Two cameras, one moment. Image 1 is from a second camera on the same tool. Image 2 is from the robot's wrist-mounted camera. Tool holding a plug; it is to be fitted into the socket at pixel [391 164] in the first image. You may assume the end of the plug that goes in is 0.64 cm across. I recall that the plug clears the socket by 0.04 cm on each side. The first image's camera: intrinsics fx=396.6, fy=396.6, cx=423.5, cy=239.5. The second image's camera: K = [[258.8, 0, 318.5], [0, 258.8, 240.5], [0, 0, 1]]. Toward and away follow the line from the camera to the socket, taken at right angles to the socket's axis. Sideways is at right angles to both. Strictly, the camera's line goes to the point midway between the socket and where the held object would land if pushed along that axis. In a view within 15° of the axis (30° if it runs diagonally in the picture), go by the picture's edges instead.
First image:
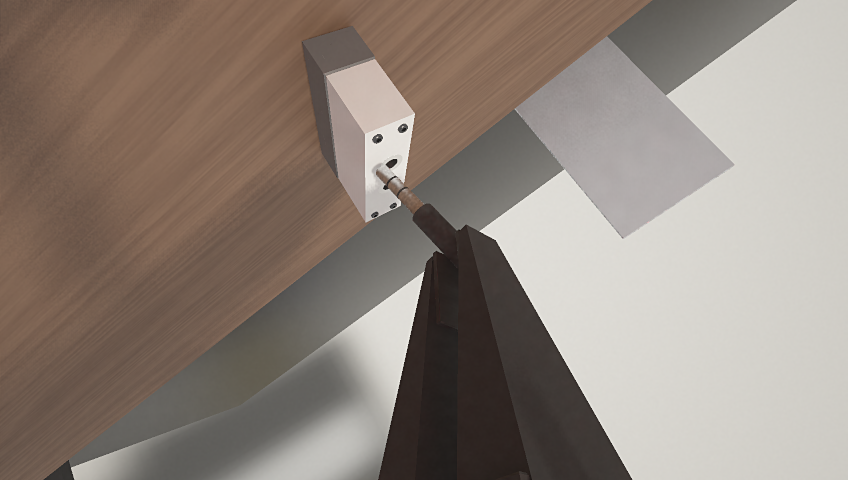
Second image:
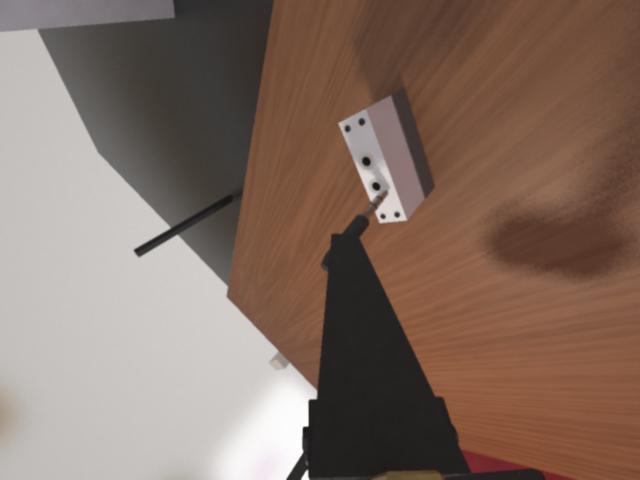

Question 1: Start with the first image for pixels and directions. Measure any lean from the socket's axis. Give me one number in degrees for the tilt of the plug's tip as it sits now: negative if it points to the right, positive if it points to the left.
+9°

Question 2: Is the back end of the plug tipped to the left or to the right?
right

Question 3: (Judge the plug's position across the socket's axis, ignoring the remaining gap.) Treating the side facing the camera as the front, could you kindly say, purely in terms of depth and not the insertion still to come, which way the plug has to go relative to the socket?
Toward the back

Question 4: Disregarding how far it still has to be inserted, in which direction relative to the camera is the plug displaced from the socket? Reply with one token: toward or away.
toward

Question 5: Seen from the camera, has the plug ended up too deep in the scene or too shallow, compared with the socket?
Too shallow

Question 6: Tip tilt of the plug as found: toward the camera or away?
As found, the tip is tilted 7° away from the camera.

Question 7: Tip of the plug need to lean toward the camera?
Yes

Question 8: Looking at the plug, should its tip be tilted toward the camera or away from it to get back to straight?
toward

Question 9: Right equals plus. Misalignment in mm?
-5 mm

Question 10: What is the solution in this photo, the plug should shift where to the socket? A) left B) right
B

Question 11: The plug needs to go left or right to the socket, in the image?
Right
